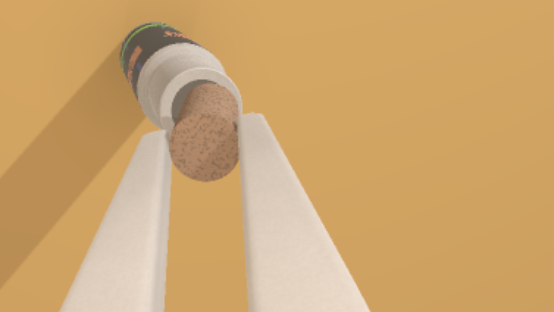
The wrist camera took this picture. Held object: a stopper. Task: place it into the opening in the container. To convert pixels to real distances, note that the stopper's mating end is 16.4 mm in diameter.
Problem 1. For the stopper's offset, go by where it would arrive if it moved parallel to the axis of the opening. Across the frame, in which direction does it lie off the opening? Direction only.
right
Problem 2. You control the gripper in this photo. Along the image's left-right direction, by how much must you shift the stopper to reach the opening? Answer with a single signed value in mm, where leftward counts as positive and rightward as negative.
+1.4 mm
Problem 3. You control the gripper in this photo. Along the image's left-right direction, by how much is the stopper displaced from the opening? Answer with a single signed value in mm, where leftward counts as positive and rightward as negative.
-1.4 mm
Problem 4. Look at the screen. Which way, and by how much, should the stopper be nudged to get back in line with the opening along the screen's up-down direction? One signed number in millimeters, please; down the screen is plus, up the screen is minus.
+1.1 mm
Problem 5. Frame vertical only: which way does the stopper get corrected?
Toward the bottom
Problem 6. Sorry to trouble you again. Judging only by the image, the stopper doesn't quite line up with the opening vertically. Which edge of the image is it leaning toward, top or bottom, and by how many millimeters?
Top, 1.1 mm
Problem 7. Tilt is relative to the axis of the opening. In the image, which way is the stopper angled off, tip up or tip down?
Tip up
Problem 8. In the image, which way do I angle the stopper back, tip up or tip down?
Tip down
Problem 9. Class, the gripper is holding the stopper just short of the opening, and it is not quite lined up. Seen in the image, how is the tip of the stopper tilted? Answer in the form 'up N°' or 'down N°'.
up 7°
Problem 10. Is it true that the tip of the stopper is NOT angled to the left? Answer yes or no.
yes
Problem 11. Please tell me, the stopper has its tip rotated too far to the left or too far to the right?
Too far to the right.
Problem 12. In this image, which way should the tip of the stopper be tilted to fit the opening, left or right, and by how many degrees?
Left, 13 degrees
